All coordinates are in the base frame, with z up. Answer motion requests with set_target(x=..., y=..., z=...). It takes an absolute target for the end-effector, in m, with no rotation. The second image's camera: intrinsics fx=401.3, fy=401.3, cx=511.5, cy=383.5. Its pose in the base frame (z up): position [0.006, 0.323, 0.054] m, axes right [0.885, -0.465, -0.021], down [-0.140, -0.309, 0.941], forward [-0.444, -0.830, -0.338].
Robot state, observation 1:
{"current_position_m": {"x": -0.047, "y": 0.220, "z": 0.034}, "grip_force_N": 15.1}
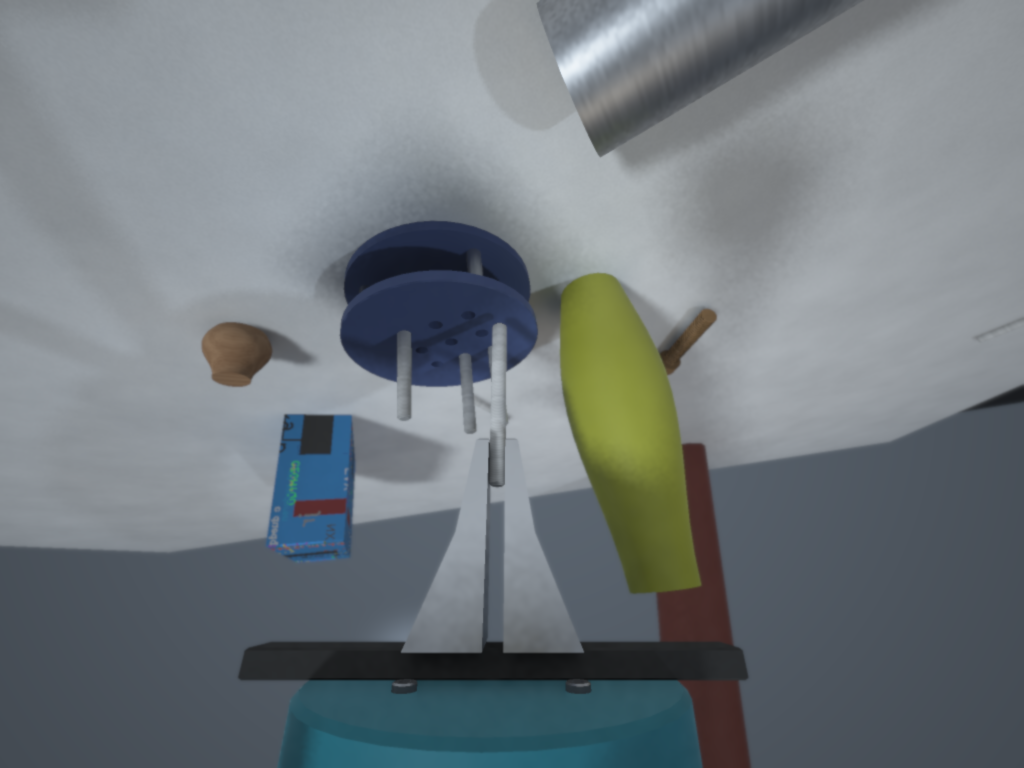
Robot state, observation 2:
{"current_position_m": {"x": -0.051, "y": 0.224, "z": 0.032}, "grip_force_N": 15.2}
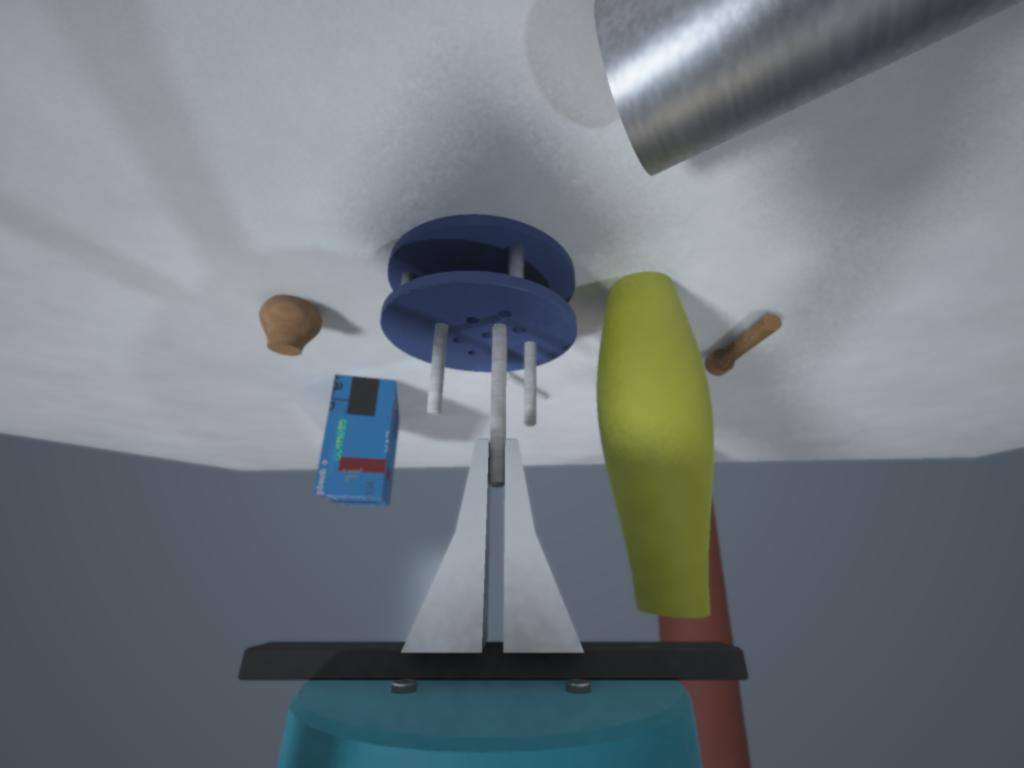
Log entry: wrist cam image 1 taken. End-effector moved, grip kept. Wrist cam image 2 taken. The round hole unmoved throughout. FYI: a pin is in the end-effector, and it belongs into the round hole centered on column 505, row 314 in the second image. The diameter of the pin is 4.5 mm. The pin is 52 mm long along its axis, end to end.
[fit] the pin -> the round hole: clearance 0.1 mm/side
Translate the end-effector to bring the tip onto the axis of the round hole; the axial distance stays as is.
set_target(x=-0.049, y=0.225, z=0.032)

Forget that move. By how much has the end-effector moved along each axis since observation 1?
{"x": -0.004, "y": 0.004, "z": -0.002}

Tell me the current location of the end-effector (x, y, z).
{"x": -0.051, "y": 0.224, "z": 0.032}
